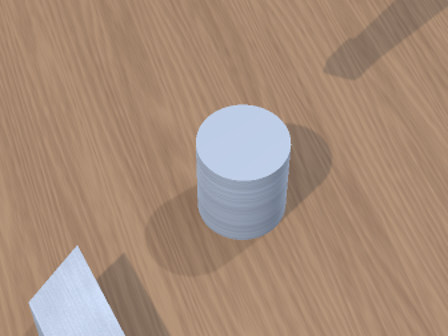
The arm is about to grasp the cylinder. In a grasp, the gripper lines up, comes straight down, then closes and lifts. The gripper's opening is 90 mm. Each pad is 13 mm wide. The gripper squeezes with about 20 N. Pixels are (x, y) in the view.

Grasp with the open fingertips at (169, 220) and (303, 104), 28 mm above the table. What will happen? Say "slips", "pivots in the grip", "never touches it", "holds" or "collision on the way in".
holds
